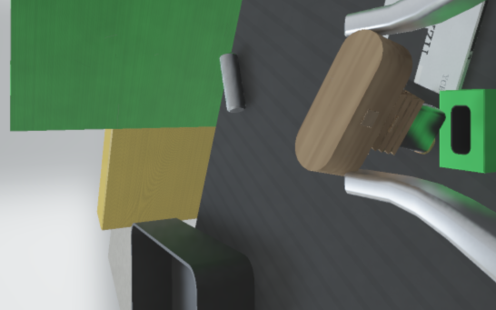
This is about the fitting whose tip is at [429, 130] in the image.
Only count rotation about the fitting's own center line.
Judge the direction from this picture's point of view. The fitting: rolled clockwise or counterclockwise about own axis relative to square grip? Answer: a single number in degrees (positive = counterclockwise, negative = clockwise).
-26
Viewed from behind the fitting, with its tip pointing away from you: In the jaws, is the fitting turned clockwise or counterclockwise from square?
clockwise
